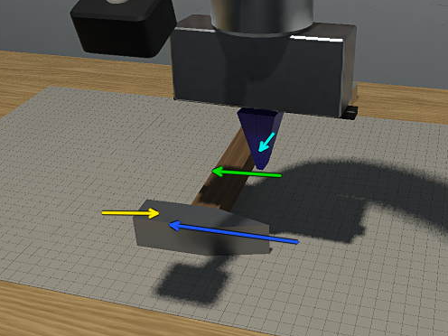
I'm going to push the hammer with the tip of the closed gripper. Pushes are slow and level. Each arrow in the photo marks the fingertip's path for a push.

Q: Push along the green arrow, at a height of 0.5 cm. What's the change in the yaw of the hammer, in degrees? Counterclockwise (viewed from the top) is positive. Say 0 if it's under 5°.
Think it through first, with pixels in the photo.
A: The push goes from (280, 175) to (213, 171).
In the photo, it goes mostly left.
The center of mass is at (195, 223). Projected to the push's height, it's at (196, 231).
The push's line passes above the center of mass.
Pushing left, above the center of mass, turns it counterclockwise.
Answer: 22
